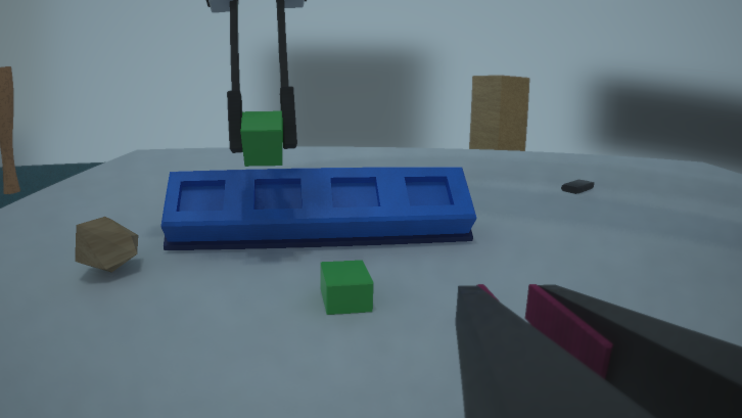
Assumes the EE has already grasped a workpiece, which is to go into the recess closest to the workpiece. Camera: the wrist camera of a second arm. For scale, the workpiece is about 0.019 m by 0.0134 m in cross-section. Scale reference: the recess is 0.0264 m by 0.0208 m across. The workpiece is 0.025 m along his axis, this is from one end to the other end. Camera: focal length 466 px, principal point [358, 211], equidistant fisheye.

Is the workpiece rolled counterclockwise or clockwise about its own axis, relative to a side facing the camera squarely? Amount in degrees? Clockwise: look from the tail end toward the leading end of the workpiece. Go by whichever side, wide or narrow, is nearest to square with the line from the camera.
clockwise, 4 degrees
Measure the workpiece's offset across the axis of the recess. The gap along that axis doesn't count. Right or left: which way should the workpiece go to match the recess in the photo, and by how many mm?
Right, 5.9 mm
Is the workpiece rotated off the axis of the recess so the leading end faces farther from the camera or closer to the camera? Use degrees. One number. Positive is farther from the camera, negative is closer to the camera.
0
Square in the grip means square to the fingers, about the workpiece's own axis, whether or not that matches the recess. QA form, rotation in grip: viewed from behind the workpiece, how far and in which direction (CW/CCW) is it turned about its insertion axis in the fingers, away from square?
4° CW
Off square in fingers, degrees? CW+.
+4°
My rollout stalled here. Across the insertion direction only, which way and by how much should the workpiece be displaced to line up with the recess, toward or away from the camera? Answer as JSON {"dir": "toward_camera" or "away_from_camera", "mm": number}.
{"dir": "toward_camera", "mm": 2.2}
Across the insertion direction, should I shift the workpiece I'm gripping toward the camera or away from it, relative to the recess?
I should shift it toward the camera.
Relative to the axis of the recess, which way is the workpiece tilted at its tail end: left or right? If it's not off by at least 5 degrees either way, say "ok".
ok
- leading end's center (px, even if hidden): [264, 156]
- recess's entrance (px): [277, 193]
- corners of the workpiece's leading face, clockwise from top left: [246, 147], [281, 146], [281, 165], [245, 166]
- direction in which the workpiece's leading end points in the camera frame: [-0.11, 0.56, 0.82]
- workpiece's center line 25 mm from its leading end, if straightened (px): [261, 121]
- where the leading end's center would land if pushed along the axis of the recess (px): [266, 191]
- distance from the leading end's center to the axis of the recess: 6.3 mm
